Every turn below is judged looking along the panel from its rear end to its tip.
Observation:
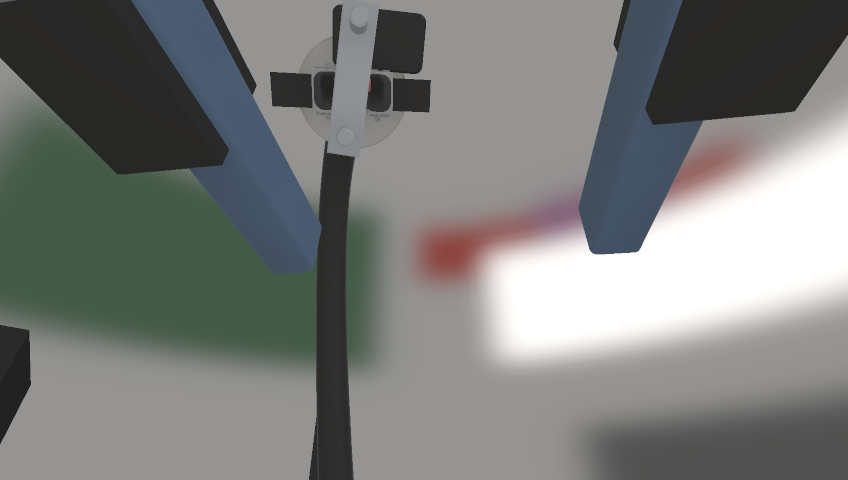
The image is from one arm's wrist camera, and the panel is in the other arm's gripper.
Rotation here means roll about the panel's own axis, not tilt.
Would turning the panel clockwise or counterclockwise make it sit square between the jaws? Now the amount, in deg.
clockwise, 8°
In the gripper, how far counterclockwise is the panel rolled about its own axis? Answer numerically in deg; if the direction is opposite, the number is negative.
8
